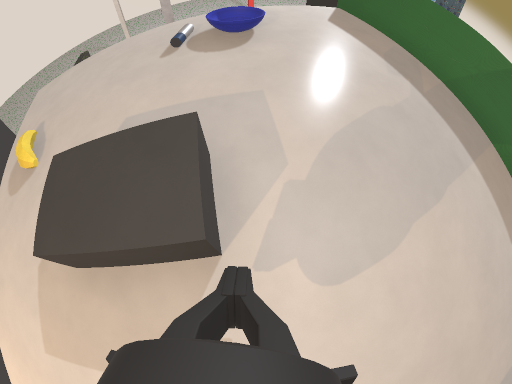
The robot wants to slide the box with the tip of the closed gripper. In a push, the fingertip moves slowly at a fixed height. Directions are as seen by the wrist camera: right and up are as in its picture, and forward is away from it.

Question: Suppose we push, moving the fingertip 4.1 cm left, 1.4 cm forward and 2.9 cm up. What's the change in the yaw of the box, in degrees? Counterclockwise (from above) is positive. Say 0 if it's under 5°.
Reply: 15
